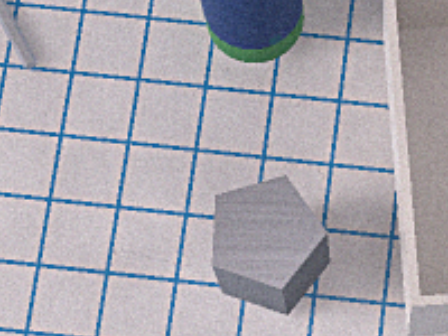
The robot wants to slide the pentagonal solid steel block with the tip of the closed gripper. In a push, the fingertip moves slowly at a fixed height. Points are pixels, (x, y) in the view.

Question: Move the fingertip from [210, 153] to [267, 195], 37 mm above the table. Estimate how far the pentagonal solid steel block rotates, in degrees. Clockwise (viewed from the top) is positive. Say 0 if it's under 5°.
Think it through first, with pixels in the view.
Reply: In the view, it goes mostly right.
The center of mass is at [268, 246]. Projected to the push's height, it's at [265, 235].
The push's line passes above the center of mass.
Pushing right, above the center of mass, turns it clockwise.
Answer: 14
